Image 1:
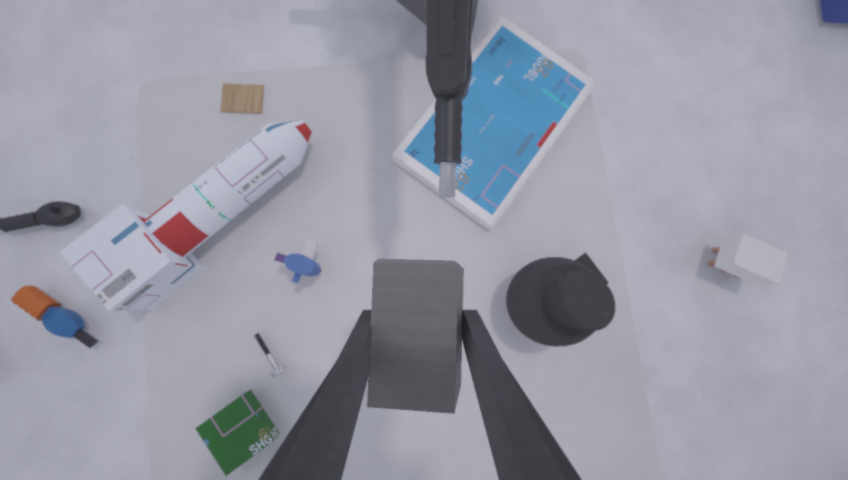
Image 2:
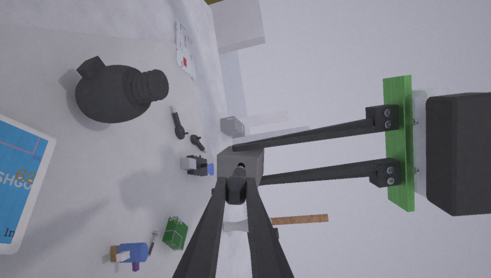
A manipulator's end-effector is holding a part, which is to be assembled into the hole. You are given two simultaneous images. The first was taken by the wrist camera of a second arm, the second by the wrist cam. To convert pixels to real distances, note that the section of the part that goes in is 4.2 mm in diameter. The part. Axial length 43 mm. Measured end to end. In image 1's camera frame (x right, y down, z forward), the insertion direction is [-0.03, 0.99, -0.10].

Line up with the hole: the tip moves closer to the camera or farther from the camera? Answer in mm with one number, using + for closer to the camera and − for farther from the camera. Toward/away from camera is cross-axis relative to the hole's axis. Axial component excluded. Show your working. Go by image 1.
Image 1: tip at (447, 197), hole at (436, 262)
Image 2: tip at (240, 169), hole at (241, 166)
Let g be the gap along the axis, d the offset away from image 1's camera, and s the offset to the right in image 1
s ≈ 2.4 mm
In image 1 it looks 16.8 mm out along the axis: 1.0 g - 0.05 d = 16.8
In image 2 it looks 0.8 mm across the axis (right is positive): -0.76 d - 0.66 s = 0.8
Solving: g = 16.6 mm, d = -3.1 mm
=> -3.1

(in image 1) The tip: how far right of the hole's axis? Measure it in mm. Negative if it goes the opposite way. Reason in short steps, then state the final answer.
Tip at (447, 197), hole at (436, 262)
Gap along the axis ≈ 16.7 mm
Pushed straight in, it lands at (445, 261)
Its miss has a component of 9.2 px right
Scale that way ≈ 3.87 px/mm
Offset = 9.2 / 3.87 = 2.4 mm
=> +2.4

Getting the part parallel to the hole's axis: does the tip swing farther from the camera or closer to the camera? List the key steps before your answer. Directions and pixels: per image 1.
Tip at (447, 197)
20 mm back along its center line: (448, 119)
If it were straight, that would be at (449, 122)
The difference has a component of 3.9 px closer to the camera
At about 1.43 px/mm, that's 3.9 / 1.43 = 2.7 mm
Its back end leans asin(2.7 / 20) = 8° that way, so its tip points farther from the camera
=> closer
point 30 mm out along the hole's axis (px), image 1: (439, 150)
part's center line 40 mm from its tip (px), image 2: (234, 195)
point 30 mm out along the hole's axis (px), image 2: (230, 180)
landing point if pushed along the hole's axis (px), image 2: (245, 162)

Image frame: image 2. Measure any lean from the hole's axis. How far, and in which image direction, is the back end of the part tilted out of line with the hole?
8° to the right

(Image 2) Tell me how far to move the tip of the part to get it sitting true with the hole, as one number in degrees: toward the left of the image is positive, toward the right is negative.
-8°
